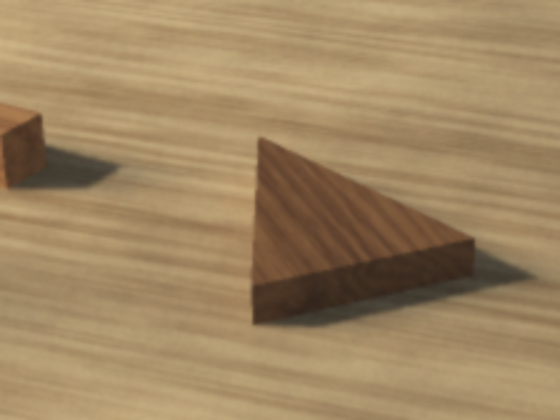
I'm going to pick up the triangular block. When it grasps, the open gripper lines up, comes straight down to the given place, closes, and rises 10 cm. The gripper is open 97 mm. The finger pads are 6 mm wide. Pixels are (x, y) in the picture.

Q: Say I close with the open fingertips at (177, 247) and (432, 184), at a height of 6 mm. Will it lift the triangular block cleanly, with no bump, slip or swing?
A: Yes.
